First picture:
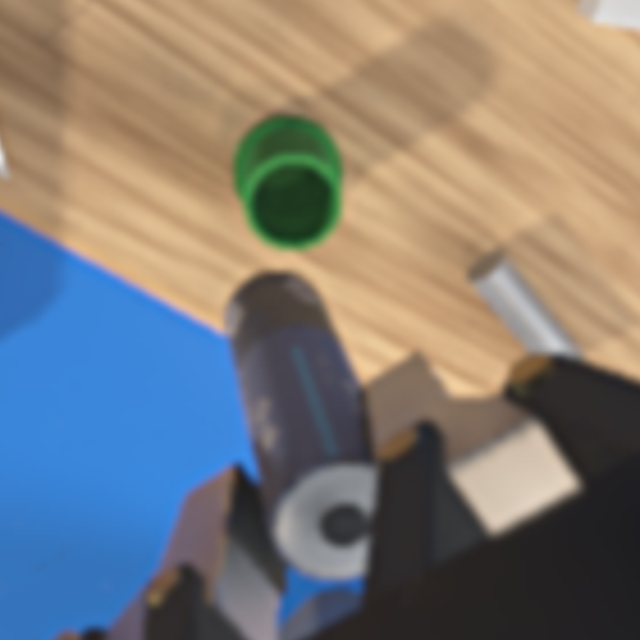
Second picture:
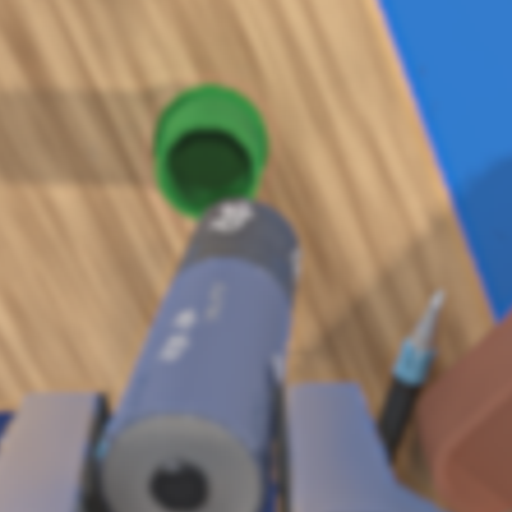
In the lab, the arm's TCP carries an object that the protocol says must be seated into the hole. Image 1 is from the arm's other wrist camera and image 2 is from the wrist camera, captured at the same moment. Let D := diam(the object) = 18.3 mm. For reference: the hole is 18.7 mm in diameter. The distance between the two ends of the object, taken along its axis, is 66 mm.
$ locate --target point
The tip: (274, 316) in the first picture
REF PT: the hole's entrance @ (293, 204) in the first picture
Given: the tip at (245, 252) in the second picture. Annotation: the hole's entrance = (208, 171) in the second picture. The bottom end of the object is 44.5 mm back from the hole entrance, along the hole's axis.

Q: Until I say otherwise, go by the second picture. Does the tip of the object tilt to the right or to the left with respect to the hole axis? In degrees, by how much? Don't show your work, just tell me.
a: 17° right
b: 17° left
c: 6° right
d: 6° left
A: c

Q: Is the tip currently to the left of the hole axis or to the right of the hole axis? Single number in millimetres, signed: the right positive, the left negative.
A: 7.2

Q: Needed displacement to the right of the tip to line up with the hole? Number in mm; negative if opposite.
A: -7.2

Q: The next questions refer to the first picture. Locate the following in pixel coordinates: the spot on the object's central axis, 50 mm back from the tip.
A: (322, 460)

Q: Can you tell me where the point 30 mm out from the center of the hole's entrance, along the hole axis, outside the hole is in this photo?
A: (303, 262)

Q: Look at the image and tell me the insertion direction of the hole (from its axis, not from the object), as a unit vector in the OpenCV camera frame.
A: [-0.08, -0.55, 0.83]

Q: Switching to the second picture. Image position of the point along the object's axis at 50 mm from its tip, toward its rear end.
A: (201, 410)

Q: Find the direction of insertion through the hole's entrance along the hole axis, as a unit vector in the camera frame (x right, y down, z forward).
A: [-0.02, -0.40, 0.92]

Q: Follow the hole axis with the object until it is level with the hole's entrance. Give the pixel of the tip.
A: (244, 171)

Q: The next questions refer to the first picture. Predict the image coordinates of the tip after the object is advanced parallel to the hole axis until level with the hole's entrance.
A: (265, 222)
